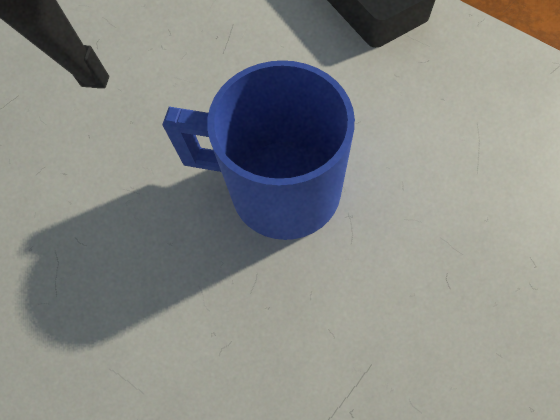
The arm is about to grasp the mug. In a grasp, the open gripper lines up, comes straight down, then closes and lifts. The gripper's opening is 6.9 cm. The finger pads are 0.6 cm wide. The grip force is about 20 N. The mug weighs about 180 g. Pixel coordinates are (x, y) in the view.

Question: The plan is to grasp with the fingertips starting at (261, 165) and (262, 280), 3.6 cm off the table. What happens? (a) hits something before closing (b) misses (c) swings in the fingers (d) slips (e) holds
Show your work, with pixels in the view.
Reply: Way in: clear.
The fingers overlap it by 4.3 cm from their tips.
Width at the pads: 0.5 cm
Once gripped, the pads press on it head-on.
Weight: about 180 g
Center of mass: (274, 161), 3.4 cm horizontally from the middle of where it's gripped
The pads can hold that.
Answer: e
